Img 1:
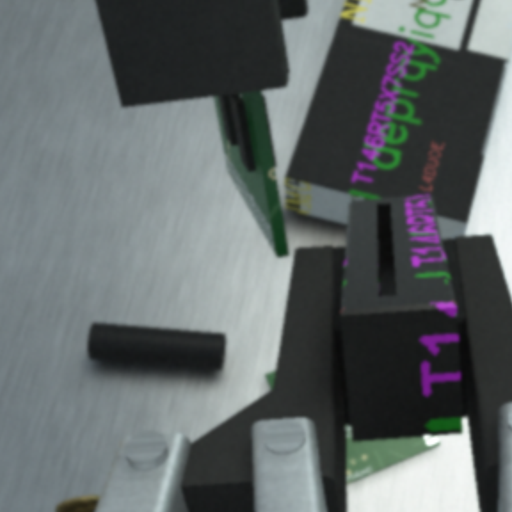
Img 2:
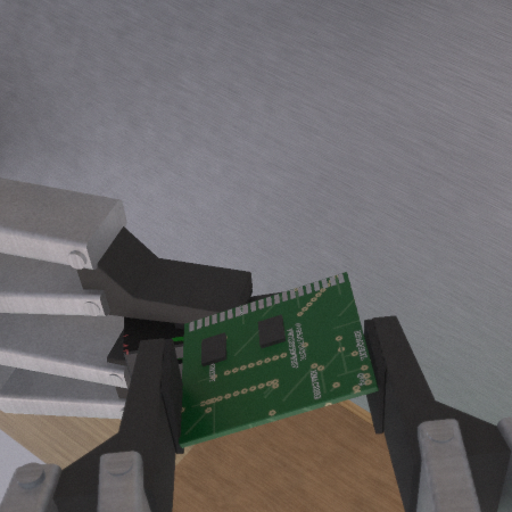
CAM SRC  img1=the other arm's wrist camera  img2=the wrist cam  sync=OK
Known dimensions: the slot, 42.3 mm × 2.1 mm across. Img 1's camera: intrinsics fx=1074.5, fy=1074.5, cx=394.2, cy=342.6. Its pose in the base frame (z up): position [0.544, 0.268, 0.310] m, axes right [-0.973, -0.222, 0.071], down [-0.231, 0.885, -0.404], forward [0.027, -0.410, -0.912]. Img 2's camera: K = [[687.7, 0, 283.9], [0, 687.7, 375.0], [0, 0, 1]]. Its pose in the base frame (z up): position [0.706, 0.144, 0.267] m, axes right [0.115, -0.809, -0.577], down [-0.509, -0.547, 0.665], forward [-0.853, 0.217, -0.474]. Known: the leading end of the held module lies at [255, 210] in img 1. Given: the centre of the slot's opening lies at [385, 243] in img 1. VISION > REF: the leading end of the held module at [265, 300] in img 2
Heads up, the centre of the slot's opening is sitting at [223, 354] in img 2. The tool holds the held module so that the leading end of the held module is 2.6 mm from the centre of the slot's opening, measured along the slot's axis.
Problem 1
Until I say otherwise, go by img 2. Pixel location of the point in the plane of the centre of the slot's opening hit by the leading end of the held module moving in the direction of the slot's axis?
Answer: [263, 293]

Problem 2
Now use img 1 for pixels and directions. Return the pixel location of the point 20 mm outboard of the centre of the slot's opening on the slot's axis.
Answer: [373, 88]

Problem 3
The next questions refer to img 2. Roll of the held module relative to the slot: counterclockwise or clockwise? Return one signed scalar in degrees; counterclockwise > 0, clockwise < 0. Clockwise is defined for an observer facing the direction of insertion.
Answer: 14.9

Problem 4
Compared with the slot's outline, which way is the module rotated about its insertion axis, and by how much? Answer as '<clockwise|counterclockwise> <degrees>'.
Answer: counterclockwise 14.9

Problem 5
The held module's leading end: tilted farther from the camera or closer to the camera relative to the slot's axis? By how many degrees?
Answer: farther, 2.9 deg

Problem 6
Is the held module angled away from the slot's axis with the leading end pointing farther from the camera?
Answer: yes

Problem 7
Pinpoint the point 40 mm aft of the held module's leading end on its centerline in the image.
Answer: [276, 416]

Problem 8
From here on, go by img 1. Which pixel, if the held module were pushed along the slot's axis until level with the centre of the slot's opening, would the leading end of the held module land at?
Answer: [257, 228]

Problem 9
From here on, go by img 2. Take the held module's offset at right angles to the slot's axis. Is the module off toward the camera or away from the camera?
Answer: toward the camera

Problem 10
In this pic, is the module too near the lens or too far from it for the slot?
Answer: Too near

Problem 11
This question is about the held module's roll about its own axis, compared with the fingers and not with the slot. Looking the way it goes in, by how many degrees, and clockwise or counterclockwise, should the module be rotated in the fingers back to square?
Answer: It should be rotated 14.9° clockwise back to square.

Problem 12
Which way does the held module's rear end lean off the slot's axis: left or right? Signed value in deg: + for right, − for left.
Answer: -4.1

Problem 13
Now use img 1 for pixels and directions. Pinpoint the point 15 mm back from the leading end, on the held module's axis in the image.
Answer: [236, 104]

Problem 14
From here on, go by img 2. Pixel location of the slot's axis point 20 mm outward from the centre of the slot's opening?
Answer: [231, 409]

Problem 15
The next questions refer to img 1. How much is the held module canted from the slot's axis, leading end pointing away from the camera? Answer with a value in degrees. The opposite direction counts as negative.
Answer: 4.0
